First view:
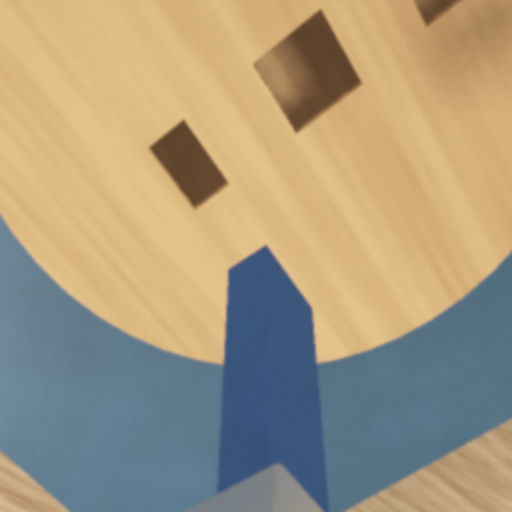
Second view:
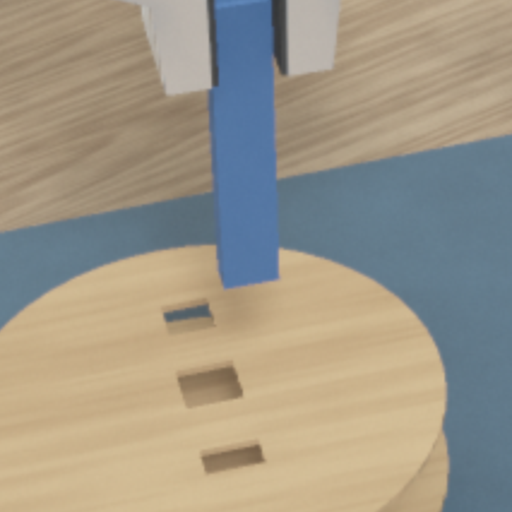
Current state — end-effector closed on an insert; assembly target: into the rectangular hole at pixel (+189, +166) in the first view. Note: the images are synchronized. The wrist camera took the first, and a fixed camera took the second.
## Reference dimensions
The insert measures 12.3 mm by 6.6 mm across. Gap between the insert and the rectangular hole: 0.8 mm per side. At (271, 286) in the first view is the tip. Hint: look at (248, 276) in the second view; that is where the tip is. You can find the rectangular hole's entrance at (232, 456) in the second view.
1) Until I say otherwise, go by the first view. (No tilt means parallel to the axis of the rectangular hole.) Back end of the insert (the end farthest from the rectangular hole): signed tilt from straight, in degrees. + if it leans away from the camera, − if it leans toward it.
4°
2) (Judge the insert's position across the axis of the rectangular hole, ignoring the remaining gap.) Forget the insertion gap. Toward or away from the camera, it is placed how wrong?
Too far away from the camera
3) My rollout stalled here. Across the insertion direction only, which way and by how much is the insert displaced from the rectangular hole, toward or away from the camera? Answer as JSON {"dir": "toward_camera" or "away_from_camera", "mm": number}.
{"dir": "away_from_camera", "mm": 4}
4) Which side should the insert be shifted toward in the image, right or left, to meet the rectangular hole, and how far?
Left, 11 mm
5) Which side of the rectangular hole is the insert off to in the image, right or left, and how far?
Right, 11 mm
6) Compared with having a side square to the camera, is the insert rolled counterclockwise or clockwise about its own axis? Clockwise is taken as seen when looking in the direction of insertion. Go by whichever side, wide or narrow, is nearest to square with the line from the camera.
Counterclockwise
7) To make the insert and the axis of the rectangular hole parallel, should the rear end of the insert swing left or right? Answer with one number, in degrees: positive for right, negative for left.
4
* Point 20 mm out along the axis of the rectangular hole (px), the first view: (190, 206)
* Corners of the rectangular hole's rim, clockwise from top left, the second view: (198, 450), (258, 438), (266, 462), (206, 474)
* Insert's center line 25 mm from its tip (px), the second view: (244, 190)
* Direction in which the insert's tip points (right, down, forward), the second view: [0.00, 0.68, 0.73]
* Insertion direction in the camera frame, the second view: [0.05, 0.74, 0.67]
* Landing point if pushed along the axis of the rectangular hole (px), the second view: (264, 426)
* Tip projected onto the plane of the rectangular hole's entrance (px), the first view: (252, 182)
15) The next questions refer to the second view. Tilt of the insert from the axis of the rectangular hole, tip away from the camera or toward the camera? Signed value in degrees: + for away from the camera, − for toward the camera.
6
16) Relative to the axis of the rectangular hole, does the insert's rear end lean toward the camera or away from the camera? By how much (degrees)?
Toward, 6°
